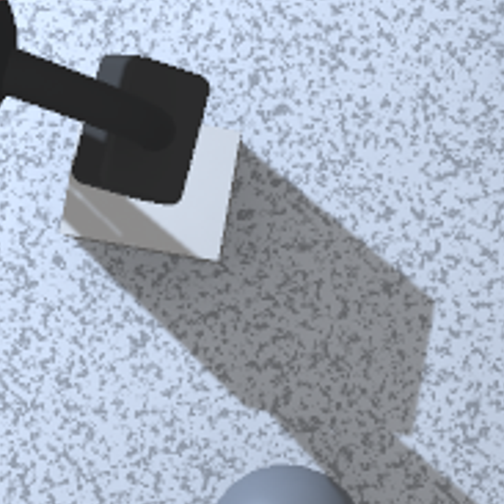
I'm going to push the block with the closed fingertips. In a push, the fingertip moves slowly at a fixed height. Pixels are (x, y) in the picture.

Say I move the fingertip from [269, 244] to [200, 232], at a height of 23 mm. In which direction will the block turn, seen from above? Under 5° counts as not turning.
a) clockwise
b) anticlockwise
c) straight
a

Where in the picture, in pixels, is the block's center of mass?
[153, 186]
